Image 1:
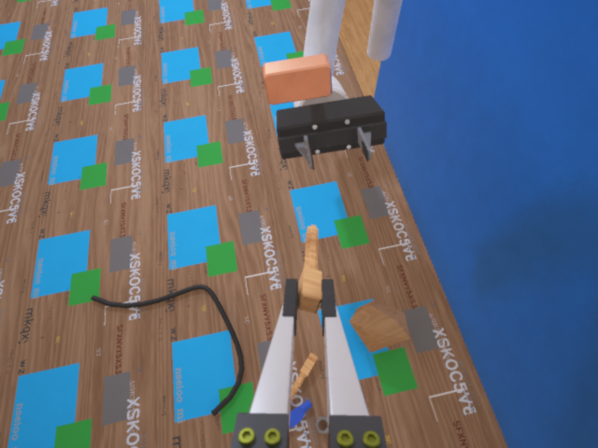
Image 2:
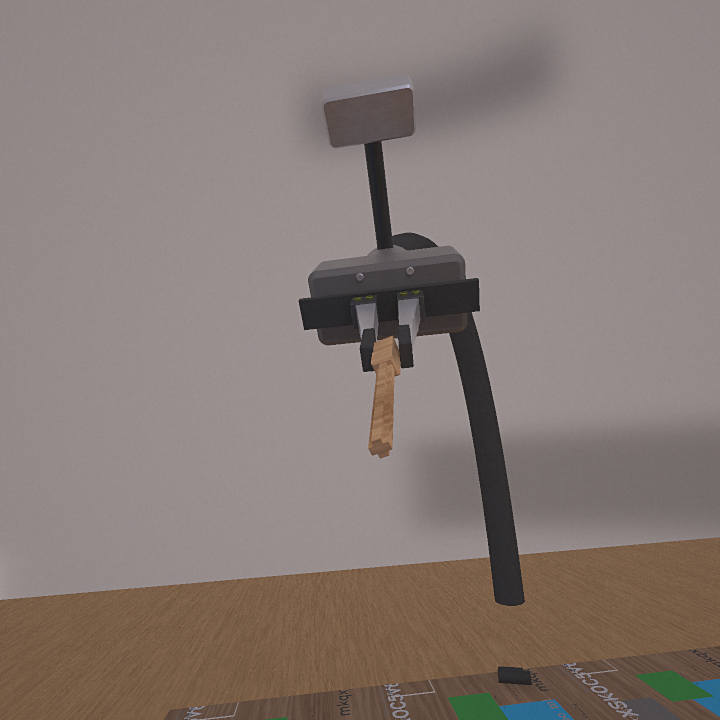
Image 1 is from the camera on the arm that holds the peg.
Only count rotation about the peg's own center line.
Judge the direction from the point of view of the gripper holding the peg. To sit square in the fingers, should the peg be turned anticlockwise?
yes
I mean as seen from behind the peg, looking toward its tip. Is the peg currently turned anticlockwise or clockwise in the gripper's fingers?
clockwise
